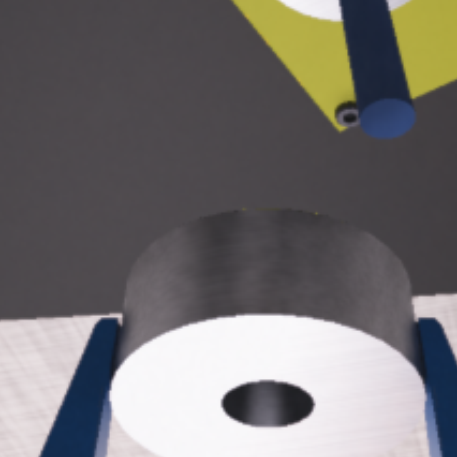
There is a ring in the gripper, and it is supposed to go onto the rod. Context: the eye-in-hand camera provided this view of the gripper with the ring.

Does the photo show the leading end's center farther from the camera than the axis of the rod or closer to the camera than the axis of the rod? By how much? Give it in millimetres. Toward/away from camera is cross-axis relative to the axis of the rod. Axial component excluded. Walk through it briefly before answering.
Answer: Leading end at [268, 296], rod at [387, 119]
Gap along the axis ≈ 21.4 mm
Pushed straight on, it lands at [262, 166]
Its miss has a component of 33.0 px farther from the camera
Scale that way ≈ 4.64 px/mm
Offset = 33.0 / 4.64 = 7.1 mm
Answer: Farther, 7.1 mm
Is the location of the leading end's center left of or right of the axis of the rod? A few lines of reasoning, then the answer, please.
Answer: Leading end at [268, 296], rod at [387, 119]
Gap along the axis ≈ 21.4 mm
Pushed straight on, it lands at [262, 166]
Its miss has a component of 130.0 px left
Scale that way ≈ 6.68 px/mm
Offset = 130.0 / 6.68 = 19.5 mm
Answer: Left
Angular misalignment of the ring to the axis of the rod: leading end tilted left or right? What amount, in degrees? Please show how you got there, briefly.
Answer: Leading end at [268, 296]
10 mm back along its center line: [268, 373]
If it were straight, that would be at [272, 372]
The difference has a component of 4.5 px left
At about 8.18 px/mm, that's 4.5 / 8.18 = 0.6 mm
Its tail end leans asin(0.6 / 10) = 3° that way, so its leading end points right
Answer: Right, 3°
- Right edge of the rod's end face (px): [415, 115]
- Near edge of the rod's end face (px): [386, 98]
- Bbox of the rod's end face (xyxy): [359, 98, 415, 138]
